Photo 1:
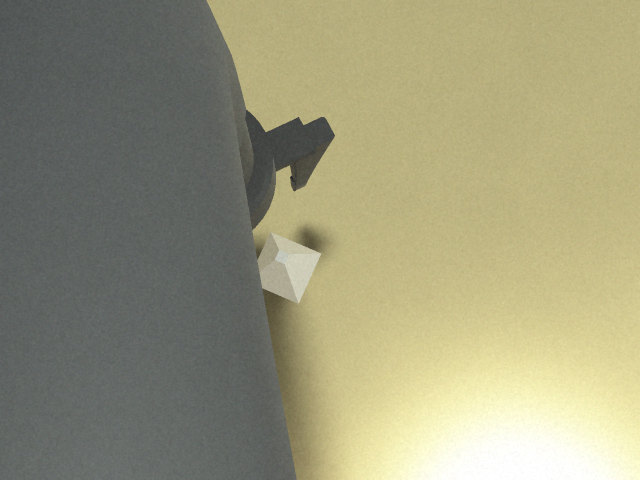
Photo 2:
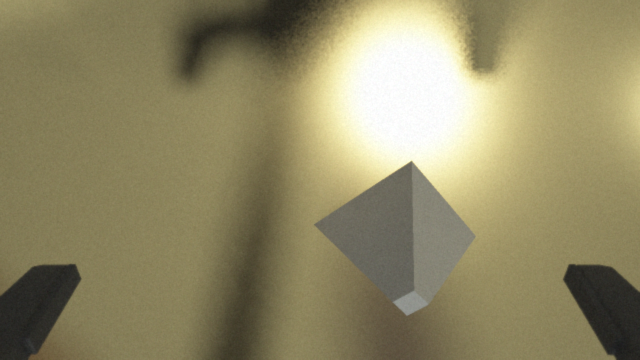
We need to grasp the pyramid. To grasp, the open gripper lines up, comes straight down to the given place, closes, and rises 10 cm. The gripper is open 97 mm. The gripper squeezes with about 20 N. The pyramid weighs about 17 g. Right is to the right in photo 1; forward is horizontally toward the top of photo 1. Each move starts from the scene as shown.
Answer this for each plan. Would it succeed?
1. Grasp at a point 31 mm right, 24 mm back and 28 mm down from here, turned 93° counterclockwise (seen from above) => No
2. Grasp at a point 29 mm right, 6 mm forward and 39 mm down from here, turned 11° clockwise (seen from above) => No
